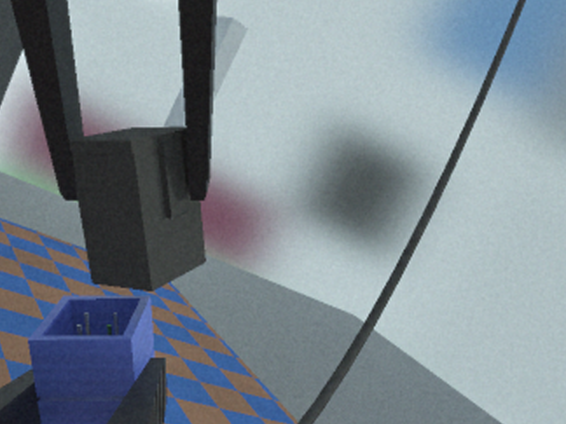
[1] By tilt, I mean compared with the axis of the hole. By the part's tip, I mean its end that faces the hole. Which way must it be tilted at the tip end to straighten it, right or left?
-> left
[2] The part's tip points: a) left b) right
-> b
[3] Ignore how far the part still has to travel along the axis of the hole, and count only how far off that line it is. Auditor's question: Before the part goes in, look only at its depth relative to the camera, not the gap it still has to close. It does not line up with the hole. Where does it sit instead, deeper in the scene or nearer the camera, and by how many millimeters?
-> Deeper in the scene, 2.1 mm
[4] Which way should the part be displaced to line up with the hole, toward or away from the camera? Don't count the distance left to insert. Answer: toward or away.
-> toward
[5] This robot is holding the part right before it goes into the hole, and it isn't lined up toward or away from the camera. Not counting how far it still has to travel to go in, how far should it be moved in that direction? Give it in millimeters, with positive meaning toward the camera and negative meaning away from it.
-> +2.1 mm
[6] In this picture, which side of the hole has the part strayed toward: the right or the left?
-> It has strayed toward the right.
